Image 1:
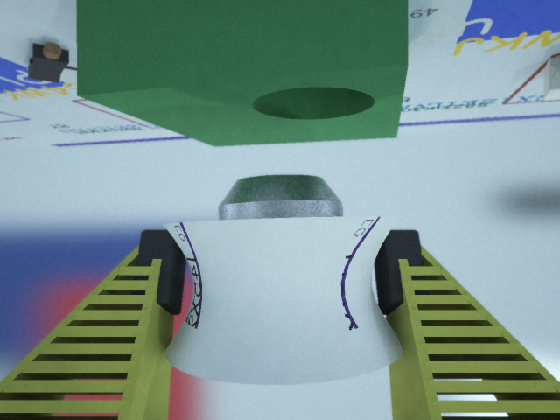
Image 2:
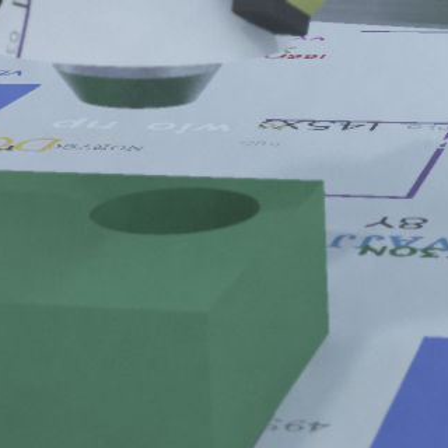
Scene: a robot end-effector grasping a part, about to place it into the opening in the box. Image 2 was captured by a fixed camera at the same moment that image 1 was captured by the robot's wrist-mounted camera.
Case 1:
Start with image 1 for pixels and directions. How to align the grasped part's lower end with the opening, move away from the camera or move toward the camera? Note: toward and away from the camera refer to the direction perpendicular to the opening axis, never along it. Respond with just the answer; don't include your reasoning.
Away

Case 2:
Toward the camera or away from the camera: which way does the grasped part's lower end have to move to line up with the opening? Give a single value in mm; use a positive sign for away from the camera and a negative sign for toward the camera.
+3.4

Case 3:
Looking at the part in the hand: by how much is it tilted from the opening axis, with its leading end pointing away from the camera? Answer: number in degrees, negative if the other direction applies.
+3

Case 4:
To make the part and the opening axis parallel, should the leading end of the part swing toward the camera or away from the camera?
Toward

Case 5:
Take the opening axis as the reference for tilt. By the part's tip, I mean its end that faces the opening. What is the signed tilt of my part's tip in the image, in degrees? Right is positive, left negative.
-2°

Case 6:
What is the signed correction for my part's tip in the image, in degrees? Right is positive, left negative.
2°

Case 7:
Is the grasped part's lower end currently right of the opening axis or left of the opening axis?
Left

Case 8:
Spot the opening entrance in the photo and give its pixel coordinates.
[312, 105]

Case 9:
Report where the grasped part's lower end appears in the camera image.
[279, 180]

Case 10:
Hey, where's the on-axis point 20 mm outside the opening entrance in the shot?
[312, 180]

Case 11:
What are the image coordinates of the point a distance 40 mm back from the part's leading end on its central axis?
[284, 338]

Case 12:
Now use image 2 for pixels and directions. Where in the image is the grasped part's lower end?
[138, 97]

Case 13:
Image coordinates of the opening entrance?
[175, 210]

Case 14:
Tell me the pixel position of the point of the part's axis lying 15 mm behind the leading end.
[136, 17]

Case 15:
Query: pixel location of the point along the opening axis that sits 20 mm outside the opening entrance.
[168, 106]

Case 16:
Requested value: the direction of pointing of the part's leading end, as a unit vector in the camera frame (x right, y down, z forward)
[-0.02, 0.95, 0.30]

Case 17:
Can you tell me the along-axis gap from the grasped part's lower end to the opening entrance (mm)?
20.2 mm

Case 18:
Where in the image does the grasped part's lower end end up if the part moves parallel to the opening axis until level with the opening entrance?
[145, 201]

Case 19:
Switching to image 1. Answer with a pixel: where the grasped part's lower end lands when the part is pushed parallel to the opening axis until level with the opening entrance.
[279, 102]

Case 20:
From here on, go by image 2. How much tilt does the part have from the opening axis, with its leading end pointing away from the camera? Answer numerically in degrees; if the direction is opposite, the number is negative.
-2

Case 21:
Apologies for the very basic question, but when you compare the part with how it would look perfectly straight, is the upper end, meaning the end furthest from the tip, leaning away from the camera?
Yes
